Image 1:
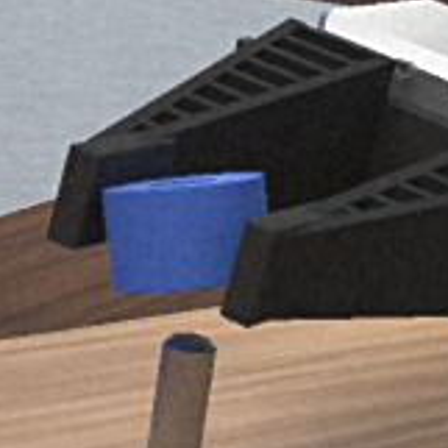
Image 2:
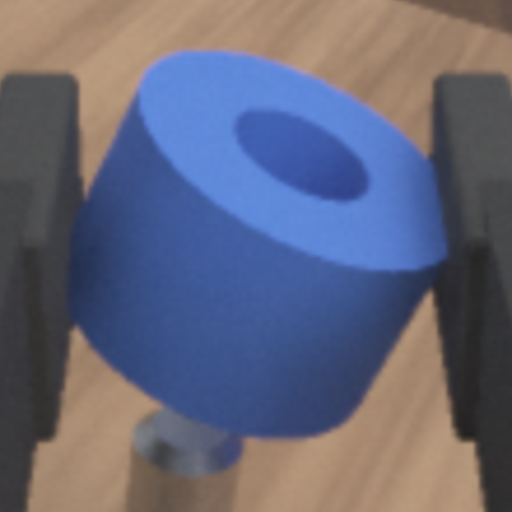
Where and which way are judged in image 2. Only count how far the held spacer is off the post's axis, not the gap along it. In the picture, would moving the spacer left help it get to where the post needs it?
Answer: Yes

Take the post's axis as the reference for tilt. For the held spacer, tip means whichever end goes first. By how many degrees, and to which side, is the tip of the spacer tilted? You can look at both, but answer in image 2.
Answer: 17° to the left
